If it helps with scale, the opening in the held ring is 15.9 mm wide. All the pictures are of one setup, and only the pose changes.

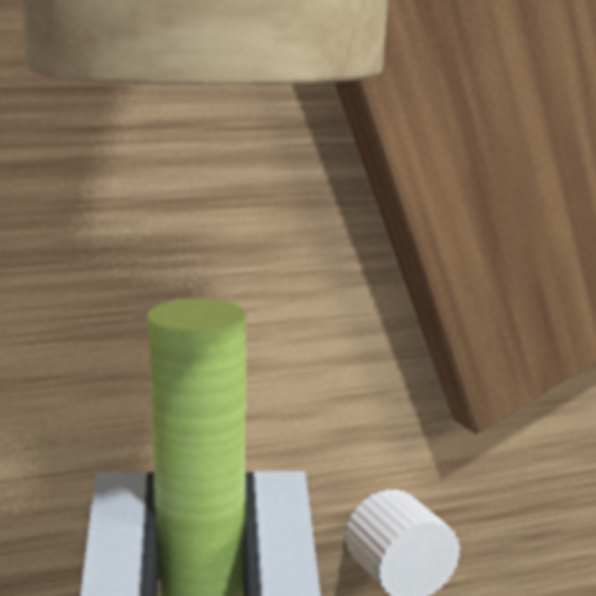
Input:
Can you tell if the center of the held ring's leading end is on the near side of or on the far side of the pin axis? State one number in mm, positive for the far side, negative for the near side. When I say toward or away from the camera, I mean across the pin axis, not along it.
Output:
-5.6

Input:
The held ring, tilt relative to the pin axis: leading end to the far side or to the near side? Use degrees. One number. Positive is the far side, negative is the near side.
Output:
0
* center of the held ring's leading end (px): x=204, y=69

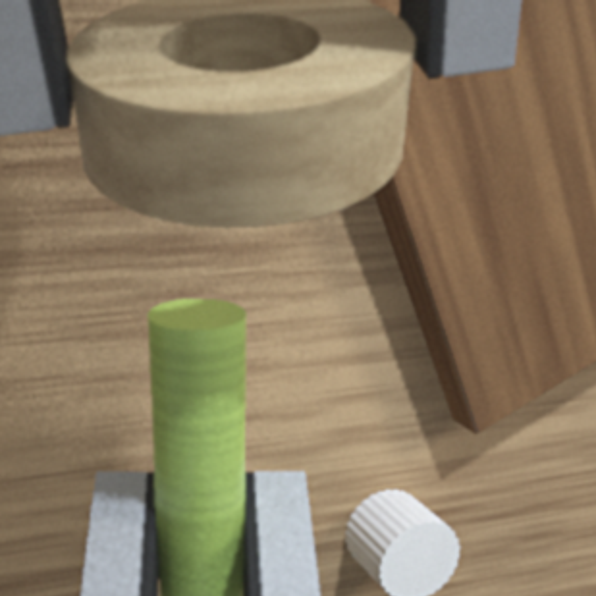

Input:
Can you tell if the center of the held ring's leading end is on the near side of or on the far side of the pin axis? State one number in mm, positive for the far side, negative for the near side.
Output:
0.2

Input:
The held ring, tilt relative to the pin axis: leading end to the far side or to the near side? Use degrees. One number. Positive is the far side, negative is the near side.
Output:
16
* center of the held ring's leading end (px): x=241, y=148

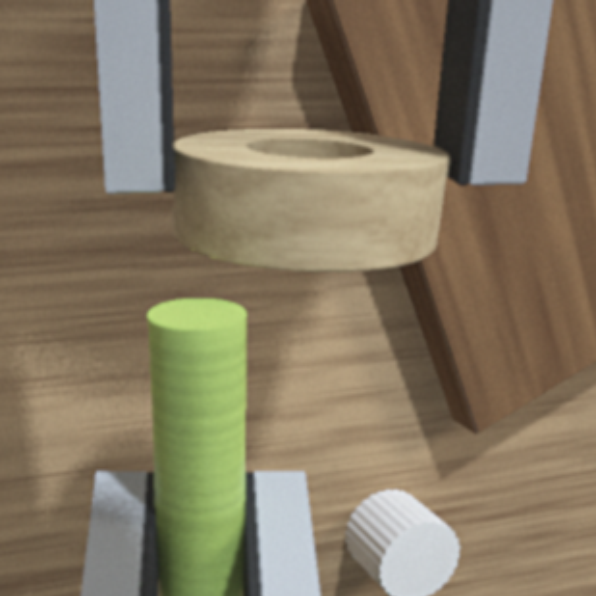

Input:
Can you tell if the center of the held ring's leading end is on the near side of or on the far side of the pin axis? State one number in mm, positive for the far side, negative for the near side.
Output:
18.0

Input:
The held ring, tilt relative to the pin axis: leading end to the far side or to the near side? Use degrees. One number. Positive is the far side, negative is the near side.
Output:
0
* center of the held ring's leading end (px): x=302, y=236

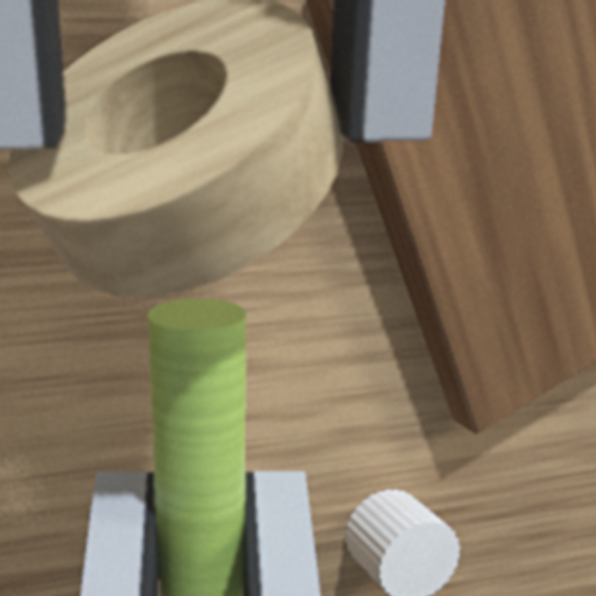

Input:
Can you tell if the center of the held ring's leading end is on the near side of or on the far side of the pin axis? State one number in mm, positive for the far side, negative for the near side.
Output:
2.7

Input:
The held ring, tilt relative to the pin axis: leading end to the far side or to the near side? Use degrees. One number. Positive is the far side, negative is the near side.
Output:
26
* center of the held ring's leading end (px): x=194, y=184

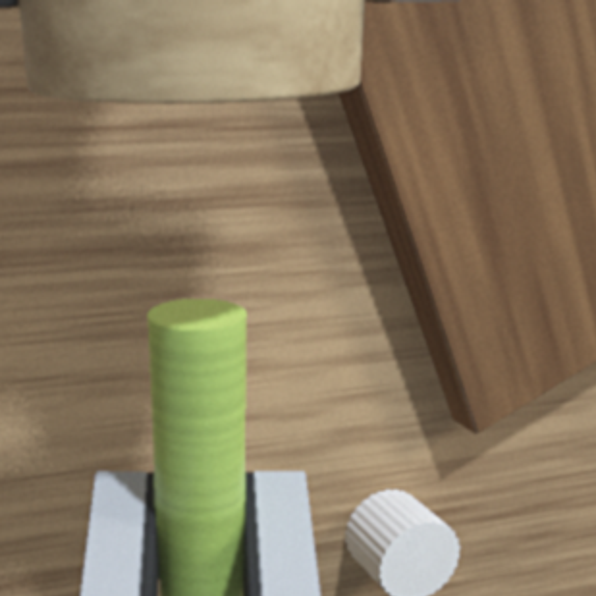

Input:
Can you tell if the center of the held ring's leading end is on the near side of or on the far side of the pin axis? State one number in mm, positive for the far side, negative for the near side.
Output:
0.0

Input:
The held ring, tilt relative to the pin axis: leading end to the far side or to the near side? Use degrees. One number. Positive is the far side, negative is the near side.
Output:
0
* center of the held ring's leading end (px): x=193, y=84

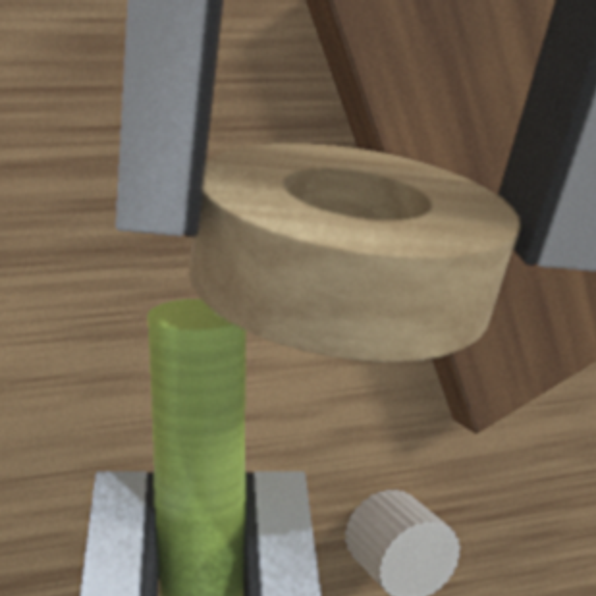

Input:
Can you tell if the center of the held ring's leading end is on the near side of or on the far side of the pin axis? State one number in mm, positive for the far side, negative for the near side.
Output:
0.0

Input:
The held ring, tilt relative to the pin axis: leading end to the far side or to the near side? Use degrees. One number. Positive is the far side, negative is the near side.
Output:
7
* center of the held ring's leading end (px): x=337, y=288

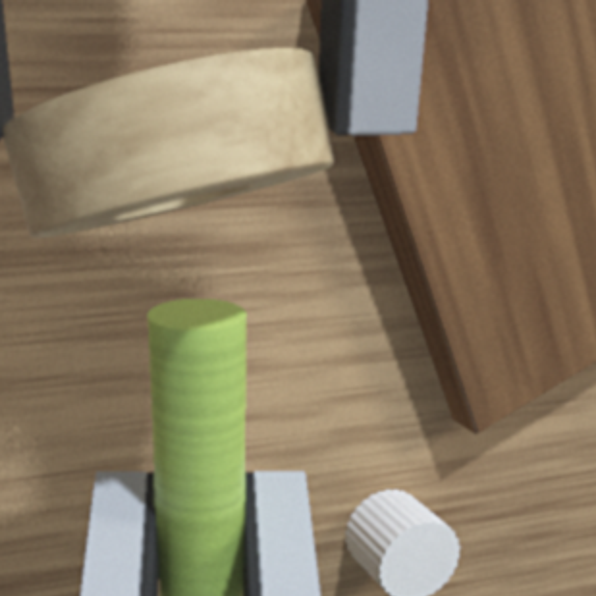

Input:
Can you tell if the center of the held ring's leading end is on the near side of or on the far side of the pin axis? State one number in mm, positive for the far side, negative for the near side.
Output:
0.5

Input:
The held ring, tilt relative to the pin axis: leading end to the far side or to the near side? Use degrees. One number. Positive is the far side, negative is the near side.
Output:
-14
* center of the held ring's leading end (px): x=181, y=203
